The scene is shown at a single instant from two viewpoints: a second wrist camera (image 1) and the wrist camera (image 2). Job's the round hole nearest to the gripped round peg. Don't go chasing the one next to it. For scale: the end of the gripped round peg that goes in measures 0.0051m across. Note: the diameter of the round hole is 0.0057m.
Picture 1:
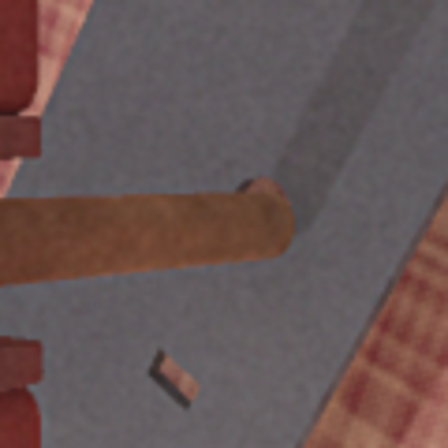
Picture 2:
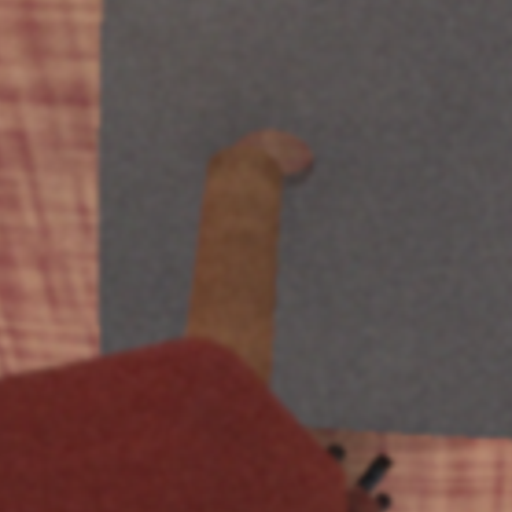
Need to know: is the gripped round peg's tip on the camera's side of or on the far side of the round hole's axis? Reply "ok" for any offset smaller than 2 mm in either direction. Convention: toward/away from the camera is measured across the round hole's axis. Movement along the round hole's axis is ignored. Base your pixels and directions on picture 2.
ok

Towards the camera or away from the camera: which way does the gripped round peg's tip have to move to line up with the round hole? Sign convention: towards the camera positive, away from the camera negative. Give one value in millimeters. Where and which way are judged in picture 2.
0

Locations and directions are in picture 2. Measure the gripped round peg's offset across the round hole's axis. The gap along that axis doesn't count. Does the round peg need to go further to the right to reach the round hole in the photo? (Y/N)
Y

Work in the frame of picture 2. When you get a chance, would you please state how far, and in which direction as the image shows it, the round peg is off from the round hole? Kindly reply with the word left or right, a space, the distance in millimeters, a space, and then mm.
left 2 mm

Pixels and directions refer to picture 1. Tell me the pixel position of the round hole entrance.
(259, 213)

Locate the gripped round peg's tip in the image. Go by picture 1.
(267, 225)

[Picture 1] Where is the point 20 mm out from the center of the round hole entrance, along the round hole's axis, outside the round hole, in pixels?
(77, 232)

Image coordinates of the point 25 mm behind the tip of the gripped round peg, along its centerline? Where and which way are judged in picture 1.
(17, 241)

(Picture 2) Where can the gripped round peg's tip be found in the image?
(244, 172)

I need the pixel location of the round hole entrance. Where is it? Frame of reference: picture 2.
(272, 161)

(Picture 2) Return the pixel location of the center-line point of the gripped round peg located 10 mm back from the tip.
(234, 280)

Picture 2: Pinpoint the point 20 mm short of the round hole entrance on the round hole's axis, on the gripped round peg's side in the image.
(245, 388)

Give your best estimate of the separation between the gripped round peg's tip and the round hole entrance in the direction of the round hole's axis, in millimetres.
1 mm

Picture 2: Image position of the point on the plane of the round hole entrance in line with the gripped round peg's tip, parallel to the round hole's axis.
(246, 160)

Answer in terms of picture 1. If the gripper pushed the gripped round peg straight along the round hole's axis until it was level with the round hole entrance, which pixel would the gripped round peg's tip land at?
(276, 224)
